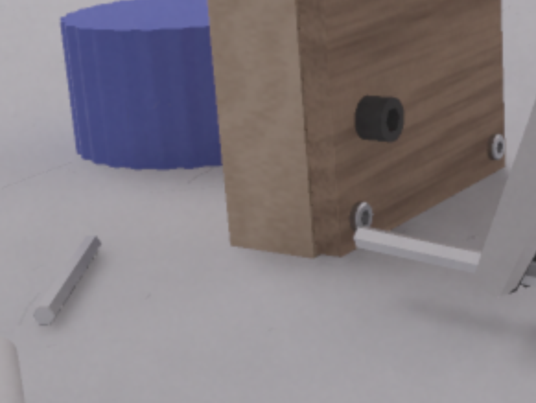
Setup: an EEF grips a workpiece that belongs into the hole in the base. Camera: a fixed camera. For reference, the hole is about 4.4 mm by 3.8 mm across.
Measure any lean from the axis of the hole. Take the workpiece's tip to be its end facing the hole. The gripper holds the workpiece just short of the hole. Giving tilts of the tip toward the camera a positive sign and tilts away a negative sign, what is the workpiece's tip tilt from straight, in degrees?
-4°
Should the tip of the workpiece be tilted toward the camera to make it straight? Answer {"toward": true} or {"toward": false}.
{"toward": true}
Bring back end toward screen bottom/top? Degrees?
Toward screen top, 3°
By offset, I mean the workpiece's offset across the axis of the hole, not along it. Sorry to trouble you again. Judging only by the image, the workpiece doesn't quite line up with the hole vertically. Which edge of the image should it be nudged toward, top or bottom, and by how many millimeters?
Top, 18.9 mm
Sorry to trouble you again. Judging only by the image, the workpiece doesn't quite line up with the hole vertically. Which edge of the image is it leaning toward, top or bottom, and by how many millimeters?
Bottom, 18.9 mm
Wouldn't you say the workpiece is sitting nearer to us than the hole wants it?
Yes
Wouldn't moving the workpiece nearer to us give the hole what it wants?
No
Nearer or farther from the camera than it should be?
nearer
